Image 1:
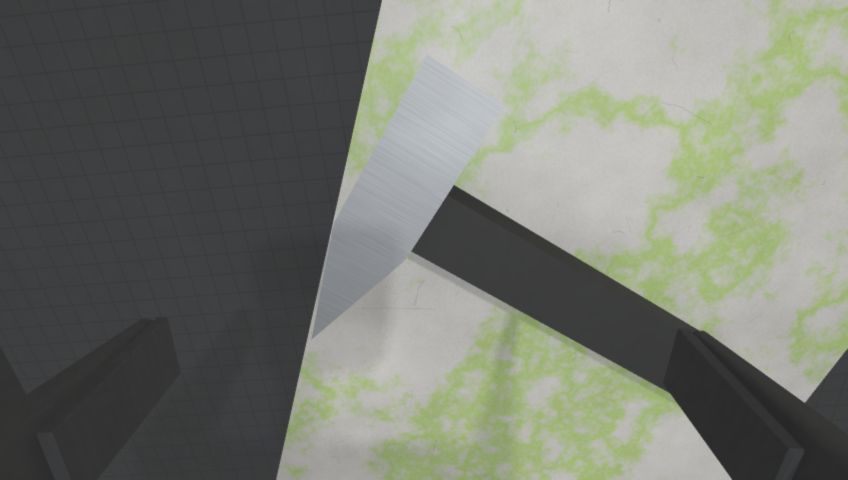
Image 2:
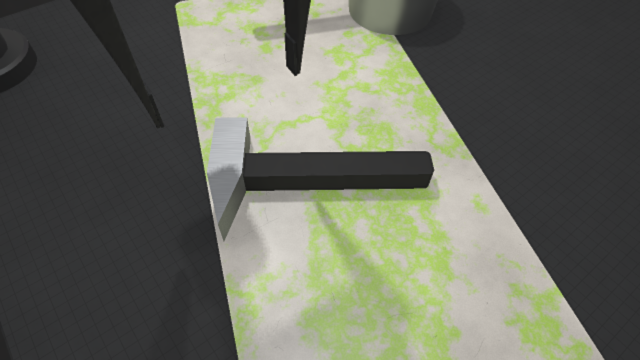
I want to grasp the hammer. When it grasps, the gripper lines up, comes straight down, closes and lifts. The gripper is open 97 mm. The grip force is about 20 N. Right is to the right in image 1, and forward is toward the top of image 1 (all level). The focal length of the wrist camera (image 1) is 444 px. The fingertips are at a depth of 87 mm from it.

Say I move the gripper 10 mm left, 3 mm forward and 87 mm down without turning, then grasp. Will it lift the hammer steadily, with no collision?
Yes

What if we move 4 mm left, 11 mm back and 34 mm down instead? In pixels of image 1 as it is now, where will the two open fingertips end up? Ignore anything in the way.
(235, 304) and (585, 312)

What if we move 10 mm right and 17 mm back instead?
(242, 413) and (701, 423)

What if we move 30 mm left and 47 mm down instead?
(158, 248) and (486, 255)
